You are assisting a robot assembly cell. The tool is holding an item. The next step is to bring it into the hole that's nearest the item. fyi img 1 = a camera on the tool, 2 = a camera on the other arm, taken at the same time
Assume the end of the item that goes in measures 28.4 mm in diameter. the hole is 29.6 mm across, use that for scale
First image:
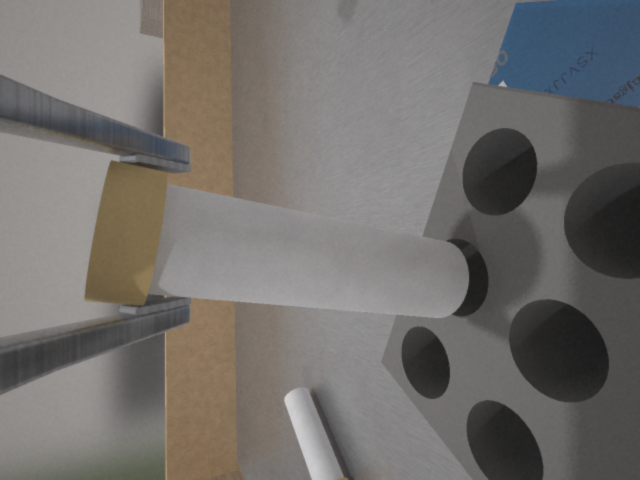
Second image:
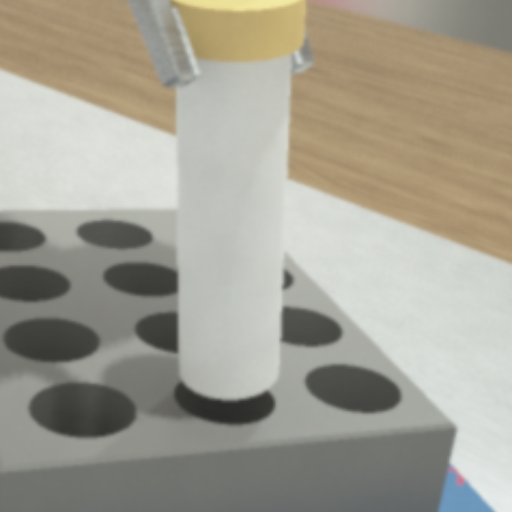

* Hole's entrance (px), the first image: (456, 277)
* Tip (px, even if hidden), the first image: (440, 279)
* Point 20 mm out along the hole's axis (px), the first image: (415, 280)
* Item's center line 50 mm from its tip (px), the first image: (322, 262)
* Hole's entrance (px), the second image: (224, 397)
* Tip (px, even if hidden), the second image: (229, 372)
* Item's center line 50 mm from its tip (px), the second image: (231, 217)
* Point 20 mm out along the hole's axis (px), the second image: (233, 336)
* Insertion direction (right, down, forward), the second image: [-0.13, 0.92, 0.36]
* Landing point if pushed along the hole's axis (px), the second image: (225, 397)
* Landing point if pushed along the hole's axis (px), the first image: (456, 278)
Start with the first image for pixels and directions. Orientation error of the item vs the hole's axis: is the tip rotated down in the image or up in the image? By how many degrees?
Down, 9 deg
